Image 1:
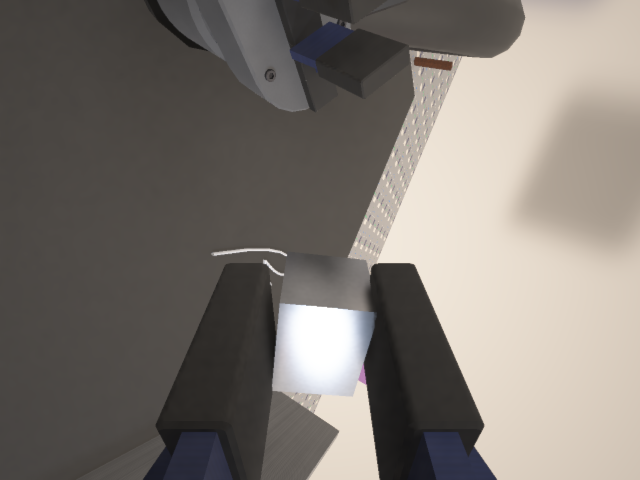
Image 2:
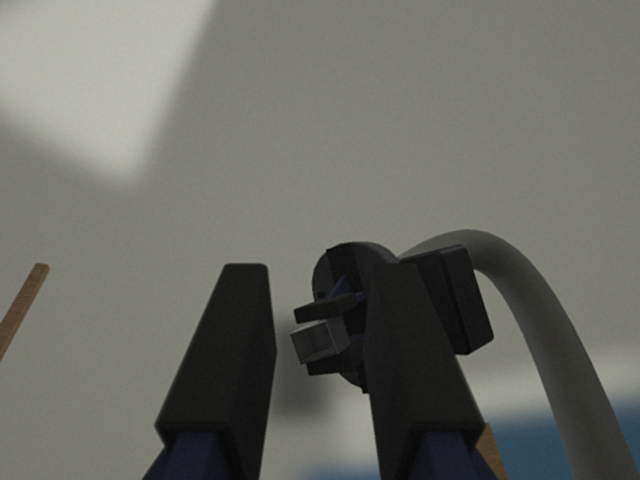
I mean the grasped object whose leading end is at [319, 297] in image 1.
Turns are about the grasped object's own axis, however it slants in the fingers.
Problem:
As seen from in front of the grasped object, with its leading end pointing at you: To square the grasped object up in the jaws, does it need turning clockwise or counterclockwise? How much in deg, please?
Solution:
Clockwise, 8°
